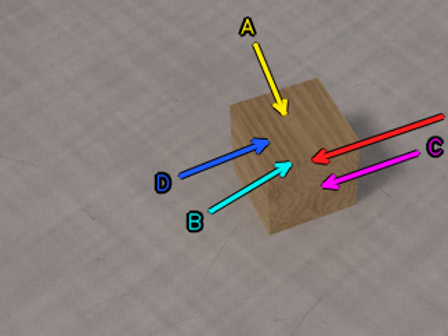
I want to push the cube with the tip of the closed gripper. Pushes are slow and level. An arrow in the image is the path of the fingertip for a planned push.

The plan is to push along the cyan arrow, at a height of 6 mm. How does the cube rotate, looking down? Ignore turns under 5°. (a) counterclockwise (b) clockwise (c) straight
b
